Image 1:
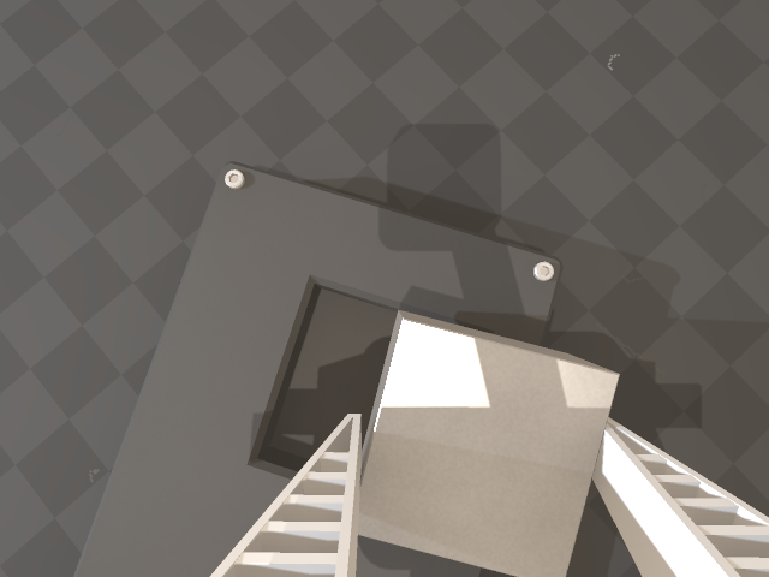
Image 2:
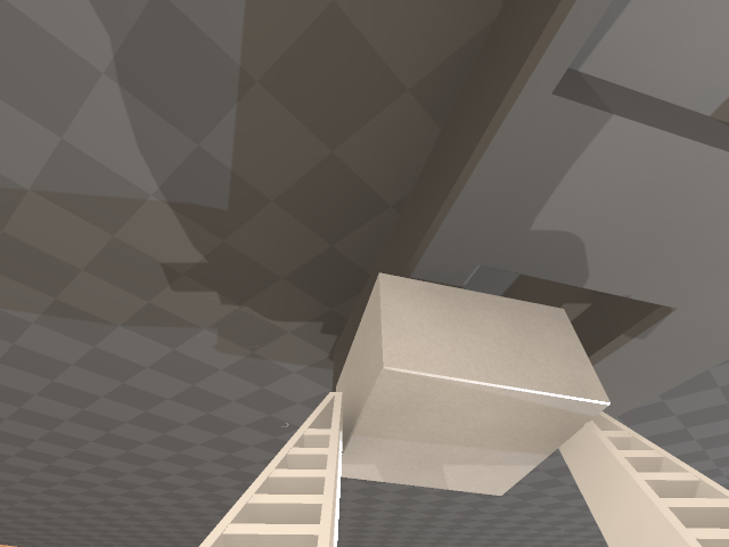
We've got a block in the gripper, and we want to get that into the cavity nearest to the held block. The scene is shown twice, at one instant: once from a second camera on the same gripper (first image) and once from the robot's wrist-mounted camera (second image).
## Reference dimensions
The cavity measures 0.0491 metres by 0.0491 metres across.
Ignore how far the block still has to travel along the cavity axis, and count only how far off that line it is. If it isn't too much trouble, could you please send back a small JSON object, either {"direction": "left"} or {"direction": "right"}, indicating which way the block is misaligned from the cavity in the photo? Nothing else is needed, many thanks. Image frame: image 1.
{"direction": "right"}

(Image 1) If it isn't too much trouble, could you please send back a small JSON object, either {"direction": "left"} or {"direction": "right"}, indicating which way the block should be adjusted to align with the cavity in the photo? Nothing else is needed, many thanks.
{"direction": "left"}

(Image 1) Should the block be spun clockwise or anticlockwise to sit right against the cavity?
clockwise

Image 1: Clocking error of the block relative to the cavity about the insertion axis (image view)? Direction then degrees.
CCW 3 deg

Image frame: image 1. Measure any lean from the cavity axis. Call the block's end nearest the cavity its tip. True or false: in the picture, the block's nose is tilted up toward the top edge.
True

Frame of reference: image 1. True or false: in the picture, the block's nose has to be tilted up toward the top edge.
False

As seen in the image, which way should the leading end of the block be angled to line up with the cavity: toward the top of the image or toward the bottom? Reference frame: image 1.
bottom

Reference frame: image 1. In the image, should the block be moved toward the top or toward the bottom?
Top

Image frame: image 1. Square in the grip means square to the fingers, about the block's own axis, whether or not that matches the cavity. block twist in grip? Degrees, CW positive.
+14°

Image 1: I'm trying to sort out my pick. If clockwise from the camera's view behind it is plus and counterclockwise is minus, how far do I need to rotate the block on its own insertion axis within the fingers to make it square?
-14°

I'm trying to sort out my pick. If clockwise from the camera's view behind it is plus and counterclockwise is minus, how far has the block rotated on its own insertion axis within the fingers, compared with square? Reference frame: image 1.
14°
